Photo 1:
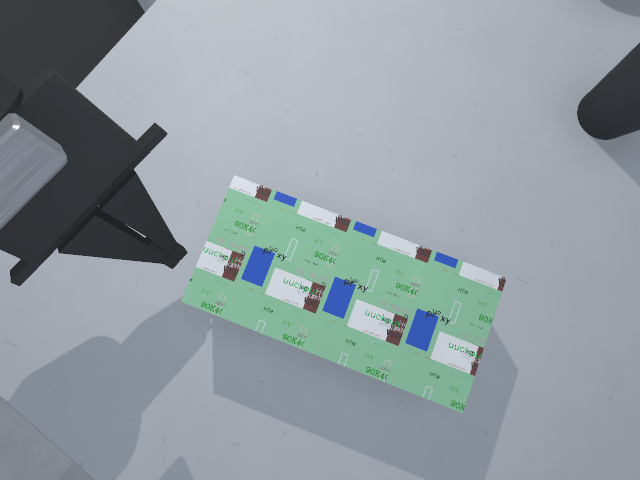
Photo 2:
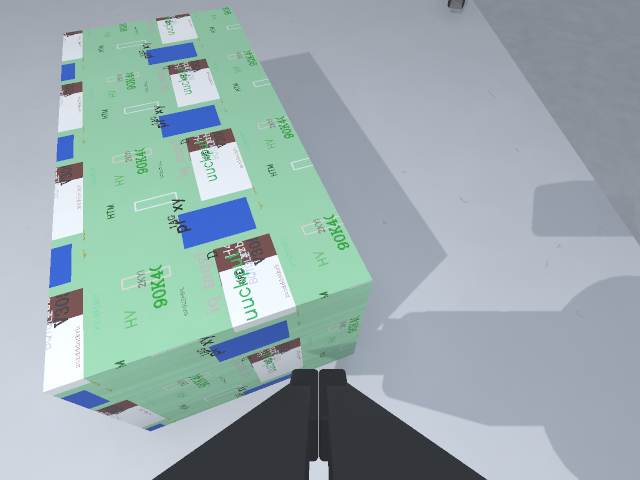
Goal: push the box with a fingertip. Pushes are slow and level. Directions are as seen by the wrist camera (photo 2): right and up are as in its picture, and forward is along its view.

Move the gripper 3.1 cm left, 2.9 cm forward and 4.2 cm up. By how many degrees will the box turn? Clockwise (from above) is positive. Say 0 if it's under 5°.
0

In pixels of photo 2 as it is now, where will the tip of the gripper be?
(243, 254)

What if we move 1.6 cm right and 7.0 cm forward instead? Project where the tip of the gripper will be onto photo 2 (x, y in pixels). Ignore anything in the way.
(350, 331)

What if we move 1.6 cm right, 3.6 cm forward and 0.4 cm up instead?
(356, 341)

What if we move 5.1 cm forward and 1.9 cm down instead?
(319, 382)

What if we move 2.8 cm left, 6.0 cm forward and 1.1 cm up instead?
(262, 314)
